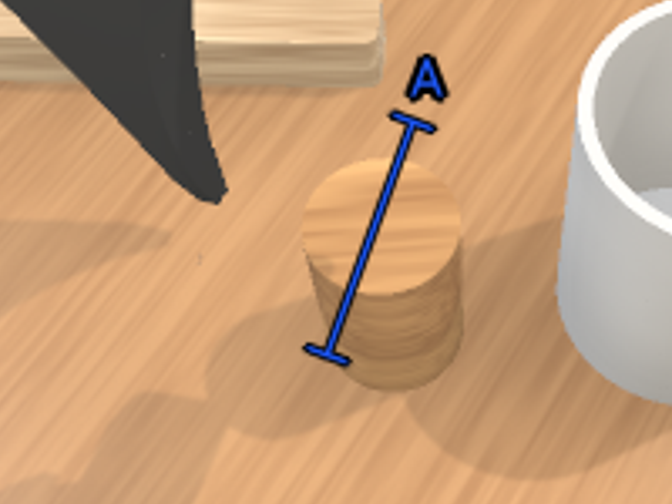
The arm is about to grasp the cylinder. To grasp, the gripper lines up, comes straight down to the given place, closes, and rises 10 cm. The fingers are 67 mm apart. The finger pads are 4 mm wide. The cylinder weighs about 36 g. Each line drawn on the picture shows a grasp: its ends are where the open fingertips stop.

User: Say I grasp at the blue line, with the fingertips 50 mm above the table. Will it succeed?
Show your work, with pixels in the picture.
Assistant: Open fingertips: (327, 354) and (412, 121)
Way in: clear.
The fingers overlap it by 4 mm from their tips.
Width at the pads: 37 mm
Once gripped, the pads press on it about 5° from head-on.
Weight: about 36 g
Center of mass: (388, 281), 3 mm horizontally from the middle of where it's gripped
The pads can hold that.
Answer: Yes
